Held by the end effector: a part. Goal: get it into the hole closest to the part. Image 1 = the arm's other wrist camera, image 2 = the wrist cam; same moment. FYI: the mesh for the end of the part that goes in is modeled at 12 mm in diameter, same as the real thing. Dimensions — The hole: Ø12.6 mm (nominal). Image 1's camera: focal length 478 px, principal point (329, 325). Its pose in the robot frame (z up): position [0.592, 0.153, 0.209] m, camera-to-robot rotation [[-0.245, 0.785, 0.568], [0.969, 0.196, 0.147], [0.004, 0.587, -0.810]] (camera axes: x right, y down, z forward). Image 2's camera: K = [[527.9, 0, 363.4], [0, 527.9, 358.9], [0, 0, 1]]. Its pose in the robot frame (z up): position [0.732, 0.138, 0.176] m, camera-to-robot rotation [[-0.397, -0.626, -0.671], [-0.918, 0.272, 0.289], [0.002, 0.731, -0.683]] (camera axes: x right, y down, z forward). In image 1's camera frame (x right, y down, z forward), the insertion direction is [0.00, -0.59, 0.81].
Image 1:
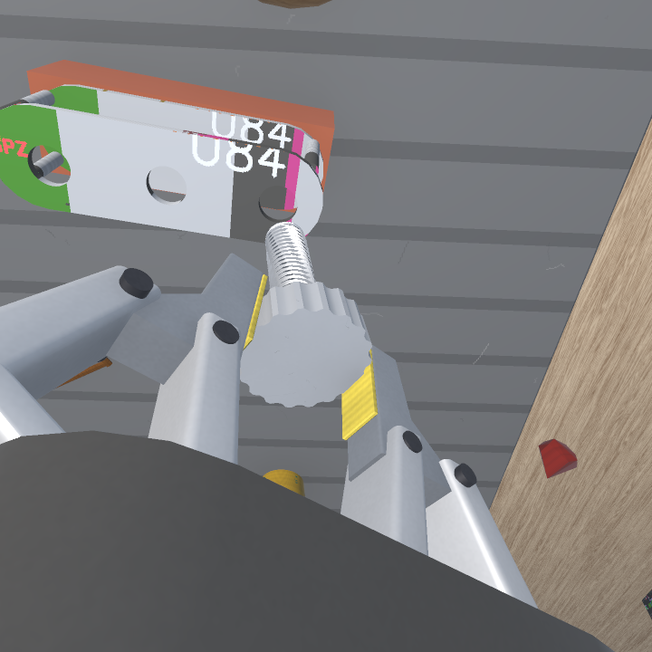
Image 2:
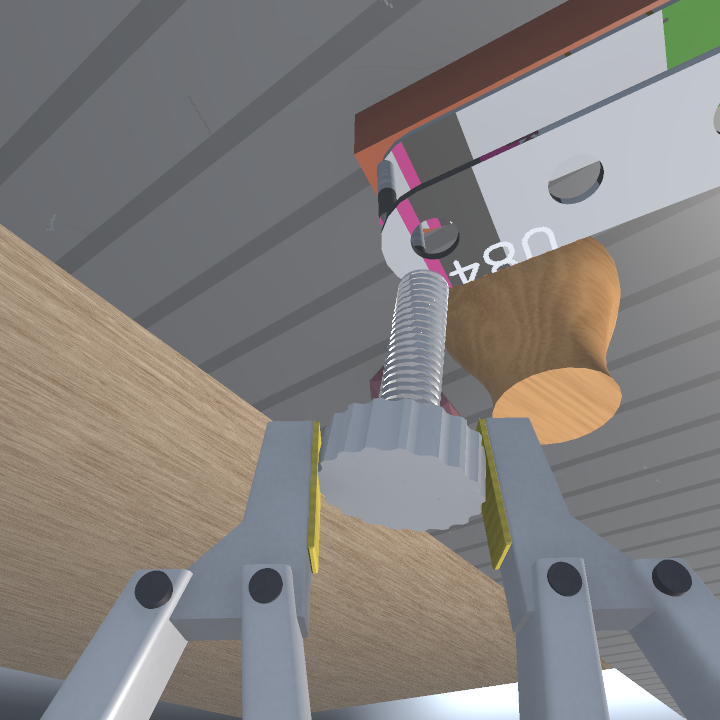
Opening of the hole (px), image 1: (278, 204)
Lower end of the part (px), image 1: (285, 238)
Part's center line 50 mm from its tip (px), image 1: (304, 354)
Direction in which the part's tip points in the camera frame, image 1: [-0.15, -0.63, 0.76]
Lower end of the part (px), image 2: (423, 288)
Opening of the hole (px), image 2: (435, 239)
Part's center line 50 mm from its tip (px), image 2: (399, 481)
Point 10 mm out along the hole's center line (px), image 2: (438, 263)
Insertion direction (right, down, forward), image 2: [0.00, -0.73, 0.68]
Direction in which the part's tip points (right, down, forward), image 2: [0.16, -0.75, 0.65]
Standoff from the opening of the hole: 19.6 mm
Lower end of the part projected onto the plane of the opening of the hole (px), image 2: (417, 239)
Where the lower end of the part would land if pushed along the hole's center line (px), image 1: (289, 212)
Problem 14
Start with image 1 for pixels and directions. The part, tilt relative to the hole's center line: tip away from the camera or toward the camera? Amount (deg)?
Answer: Toward, 2°
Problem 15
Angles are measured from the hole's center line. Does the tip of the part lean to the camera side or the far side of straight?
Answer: It leans to the camera side, by 2°.
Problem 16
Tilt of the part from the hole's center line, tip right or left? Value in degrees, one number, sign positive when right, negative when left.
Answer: -9
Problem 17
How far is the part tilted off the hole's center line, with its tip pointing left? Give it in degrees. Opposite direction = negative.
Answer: 9
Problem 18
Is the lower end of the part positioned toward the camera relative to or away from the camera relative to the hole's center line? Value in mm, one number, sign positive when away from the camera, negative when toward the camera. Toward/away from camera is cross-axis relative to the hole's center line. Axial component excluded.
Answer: 1.8
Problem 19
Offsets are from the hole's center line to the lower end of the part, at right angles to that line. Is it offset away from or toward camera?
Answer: Away
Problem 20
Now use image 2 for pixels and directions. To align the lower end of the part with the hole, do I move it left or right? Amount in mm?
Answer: Right, 4.4 mm
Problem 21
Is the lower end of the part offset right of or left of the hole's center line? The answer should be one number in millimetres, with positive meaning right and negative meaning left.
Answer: -4.4
